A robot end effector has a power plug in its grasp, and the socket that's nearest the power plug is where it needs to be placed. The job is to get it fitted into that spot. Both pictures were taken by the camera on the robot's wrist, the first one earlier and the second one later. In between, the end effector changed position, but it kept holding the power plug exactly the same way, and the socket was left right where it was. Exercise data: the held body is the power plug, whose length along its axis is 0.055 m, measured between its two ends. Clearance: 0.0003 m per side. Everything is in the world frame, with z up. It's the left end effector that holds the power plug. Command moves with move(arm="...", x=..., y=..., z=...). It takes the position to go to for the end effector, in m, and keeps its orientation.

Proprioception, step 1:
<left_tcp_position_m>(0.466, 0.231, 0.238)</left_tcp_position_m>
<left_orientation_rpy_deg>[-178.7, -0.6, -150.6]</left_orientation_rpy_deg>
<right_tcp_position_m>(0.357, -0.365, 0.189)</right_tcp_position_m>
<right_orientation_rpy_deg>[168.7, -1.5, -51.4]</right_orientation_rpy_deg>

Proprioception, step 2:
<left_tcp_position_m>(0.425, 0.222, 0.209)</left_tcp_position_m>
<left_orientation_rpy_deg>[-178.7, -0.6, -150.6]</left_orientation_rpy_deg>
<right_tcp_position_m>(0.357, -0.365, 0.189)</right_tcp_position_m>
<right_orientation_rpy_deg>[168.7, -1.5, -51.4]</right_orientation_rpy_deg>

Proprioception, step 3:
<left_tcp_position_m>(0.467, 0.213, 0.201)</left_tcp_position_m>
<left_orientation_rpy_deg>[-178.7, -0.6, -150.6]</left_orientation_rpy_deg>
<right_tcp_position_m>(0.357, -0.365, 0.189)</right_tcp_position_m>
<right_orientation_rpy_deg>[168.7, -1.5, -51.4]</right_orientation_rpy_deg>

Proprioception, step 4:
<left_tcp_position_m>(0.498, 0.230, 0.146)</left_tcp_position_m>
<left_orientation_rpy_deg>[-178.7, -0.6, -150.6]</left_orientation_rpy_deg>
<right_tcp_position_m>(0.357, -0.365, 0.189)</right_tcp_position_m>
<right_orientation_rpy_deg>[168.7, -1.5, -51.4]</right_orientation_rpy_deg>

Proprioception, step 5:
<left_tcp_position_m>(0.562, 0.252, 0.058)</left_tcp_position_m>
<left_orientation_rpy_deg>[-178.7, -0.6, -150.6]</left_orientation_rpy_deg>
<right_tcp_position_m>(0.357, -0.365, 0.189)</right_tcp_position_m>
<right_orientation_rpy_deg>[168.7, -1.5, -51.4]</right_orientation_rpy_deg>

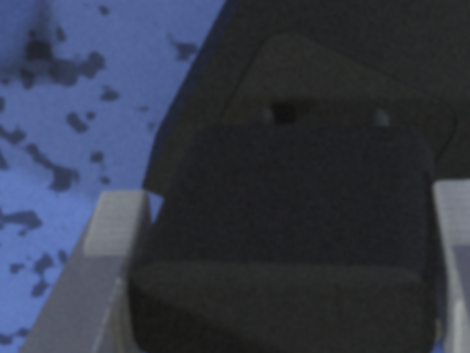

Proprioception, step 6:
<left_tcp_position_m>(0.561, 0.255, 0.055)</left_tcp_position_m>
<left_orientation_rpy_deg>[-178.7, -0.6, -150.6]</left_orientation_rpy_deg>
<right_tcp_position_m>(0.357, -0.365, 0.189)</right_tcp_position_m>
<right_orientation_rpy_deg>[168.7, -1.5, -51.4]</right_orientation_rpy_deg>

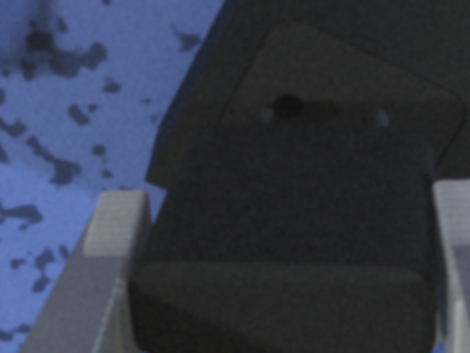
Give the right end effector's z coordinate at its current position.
0.189

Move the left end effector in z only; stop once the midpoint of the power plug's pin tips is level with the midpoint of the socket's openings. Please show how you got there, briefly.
Now at (0.561, 0.255, 0.055)
Move by (0.000, 0.000, -0.003)
x: 0.561 + 0.000 = 0.561
y: 0.255 + 0.000 = 0.255
z: 0.055 - 0.003 = 0.052
=> move(arm="left", x=0.561, y=0.255, z=0.052)

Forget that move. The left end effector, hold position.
move(arm="left", x=0.561, y=0.255, z=0.055)

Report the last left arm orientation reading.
[-178.7, -0.6, -150.6]

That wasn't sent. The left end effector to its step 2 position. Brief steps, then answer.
Now at (0.561, 0.255, 0.055)
Move by (-0.136, -0.033, 0.154)
x: 0.561 - 0.136 = 0.425
y: 0.255 - 0.033 = 0.222
z: 0.055 + 0.154 = 0.209
=> move(arm="left", x=0.425, y=0.222, z=0.209)
